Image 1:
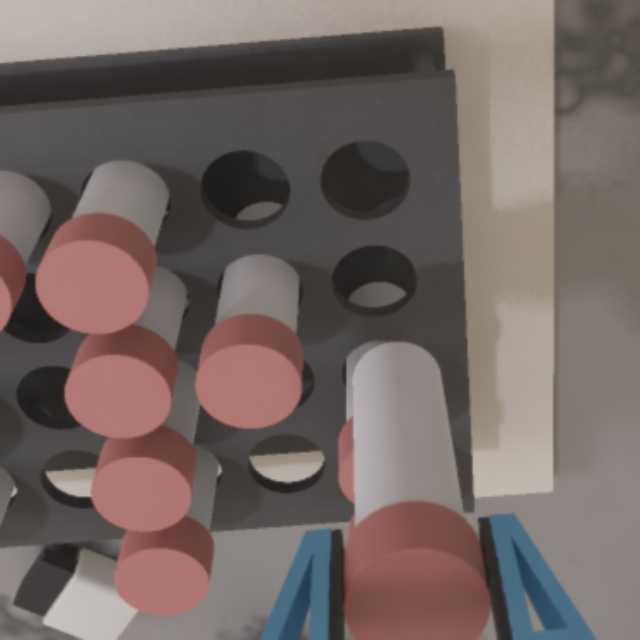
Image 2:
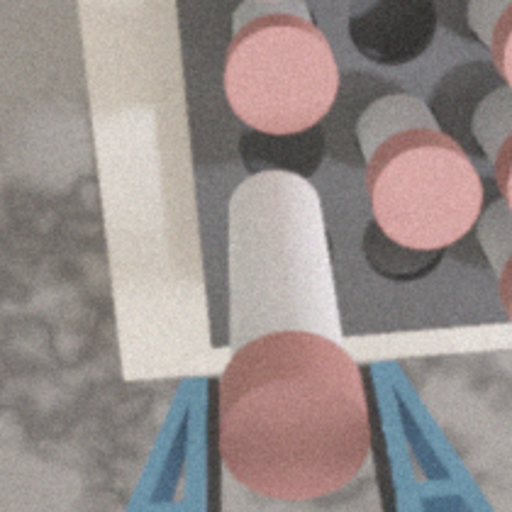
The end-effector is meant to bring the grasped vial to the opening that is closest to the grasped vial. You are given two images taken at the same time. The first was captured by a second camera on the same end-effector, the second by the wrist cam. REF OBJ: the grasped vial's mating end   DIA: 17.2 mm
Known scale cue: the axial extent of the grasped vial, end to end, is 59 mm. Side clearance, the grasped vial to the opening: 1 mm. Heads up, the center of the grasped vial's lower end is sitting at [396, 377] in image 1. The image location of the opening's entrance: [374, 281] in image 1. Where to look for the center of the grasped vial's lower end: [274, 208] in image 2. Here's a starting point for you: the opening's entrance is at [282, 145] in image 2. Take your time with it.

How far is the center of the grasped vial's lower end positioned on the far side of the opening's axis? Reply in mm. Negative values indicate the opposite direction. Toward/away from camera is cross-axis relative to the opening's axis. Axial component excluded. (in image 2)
-1

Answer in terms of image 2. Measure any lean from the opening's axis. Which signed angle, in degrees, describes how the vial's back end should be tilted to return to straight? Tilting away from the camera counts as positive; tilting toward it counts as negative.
-7°

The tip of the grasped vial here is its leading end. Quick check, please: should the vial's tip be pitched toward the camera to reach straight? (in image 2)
No
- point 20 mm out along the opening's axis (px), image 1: [377, 336]
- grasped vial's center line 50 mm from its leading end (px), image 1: [413, 560]
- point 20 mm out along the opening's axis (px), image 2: [287, 182]
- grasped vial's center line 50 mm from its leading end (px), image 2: [290, 392]
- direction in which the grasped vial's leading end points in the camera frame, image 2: [-0.02, -0.33, 0.94]
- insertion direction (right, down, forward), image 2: [-0.01, -0.22, 0.98]
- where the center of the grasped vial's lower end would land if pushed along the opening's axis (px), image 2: [267, 144]
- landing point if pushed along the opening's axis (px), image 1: [389, 282]
